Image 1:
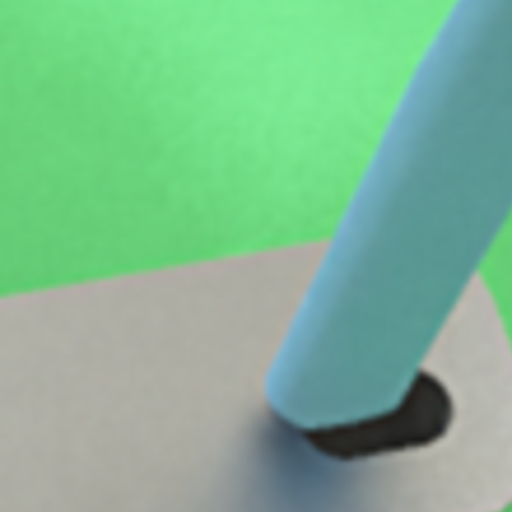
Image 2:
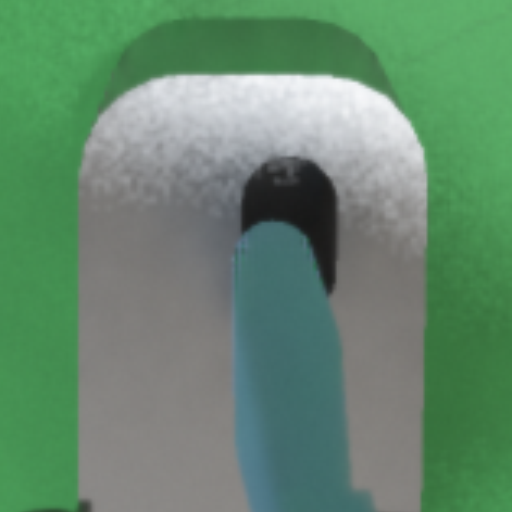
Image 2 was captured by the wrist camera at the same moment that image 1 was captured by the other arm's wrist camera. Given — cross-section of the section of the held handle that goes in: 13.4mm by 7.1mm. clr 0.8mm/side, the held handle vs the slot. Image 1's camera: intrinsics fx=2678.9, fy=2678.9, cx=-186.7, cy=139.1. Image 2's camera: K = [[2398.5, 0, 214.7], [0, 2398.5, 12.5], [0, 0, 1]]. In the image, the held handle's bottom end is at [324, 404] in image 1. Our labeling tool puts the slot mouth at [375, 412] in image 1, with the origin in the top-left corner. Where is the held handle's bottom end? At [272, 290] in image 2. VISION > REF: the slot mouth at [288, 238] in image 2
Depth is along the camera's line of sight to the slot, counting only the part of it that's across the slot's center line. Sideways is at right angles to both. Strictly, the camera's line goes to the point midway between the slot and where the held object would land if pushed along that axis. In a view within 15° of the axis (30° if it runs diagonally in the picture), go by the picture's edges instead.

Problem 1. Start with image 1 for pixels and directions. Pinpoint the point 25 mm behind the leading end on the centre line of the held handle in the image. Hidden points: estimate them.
[395, 272]

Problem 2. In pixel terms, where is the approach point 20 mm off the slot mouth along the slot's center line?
[414, 311]

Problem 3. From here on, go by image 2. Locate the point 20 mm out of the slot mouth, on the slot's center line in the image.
[294, 287]

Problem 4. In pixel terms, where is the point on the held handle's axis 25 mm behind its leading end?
[278, 331]

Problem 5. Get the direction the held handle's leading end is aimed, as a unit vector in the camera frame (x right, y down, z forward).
[0.00, -0.01, 1.00]

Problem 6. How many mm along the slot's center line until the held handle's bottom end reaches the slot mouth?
0.5 mm

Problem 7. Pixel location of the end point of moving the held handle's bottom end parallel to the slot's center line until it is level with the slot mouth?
[271, 289]

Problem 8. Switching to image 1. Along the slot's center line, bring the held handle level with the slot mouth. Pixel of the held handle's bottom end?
[323, 407]

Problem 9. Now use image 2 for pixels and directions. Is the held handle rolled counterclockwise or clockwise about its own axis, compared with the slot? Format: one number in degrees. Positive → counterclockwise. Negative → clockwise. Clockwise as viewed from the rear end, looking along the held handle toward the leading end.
0

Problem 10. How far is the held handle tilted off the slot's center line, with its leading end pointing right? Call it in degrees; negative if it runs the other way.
0

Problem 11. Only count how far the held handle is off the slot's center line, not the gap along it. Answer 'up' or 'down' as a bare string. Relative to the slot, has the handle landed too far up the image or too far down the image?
down

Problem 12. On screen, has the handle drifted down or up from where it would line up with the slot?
Down

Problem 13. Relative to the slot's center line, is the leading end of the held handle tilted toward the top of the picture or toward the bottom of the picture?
down

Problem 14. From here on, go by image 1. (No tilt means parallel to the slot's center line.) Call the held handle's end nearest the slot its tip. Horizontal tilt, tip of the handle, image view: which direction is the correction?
Right

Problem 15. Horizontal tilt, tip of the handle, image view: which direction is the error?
Left
